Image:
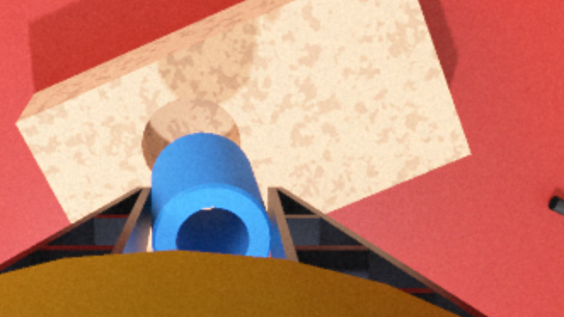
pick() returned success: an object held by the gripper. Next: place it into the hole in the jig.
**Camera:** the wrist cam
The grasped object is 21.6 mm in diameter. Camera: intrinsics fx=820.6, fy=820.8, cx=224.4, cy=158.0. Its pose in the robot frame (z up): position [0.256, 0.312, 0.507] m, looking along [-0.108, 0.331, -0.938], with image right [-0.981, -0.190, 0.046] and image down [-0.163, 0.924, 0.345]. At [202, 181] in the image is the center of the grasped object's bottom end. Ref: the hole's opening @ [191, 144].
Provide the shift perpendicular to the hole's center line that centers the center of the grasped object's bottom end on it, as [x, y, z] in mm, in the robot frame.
[1.8, 1.4, 0.0]

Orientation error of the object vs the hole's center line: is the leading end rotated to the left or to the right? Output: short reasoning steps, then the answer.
Leading end at [202, 181]
20 mm back along its center line: [209, 219]
If it were straight, that would be at [204, 220]
The difference has a component of 4.6 px to the right
At about 5.34 px/mm, that's 4.6 / 5.34 = 0.9 mm
Its tail end leans asin(0.9 / 20) = 3° that way, so its leading end points to the left
=> Left

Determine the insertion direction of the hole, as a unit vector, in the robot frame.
[0.00, 0.00, -1.00]

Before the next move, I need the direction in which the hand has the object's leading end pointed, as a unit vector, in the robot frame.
[0.04, 0.02, -1.00]

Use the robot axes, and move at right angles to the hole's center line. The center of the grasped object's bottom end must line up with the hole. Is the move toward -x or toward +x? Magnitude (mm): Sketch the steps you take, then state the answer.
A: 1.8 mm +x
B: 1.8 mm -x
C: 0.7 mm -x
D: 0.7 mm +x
Move to the right ≈ -2.1 mm, along [-0.98, -0.21, 0.00]
Move further from the camera ≈ 1.0 mm, along [-0.21, 0.98, 0.00]
x: -2.1 × -0.98 + 1.0 × -0.21 = 1.8 mm
=> A

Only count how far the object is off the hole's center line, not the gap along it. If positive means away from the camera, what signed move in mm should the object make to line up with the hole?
+1.0 mm

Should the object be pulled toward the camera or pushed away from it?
pushed
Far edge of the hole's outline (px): [193, 190]
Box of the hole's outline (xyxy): [141, 97, 241, 190]
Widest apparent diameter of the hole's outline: 99 px
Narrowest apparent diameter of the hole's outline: 93 px
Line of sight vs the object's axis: 21°
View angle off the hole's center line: 19°
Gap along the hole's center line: 26.2 mm
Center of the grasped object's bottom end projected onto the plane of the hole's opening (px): [200, 140]
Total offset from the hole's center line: 2.3 mm
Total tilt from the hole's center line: 3°
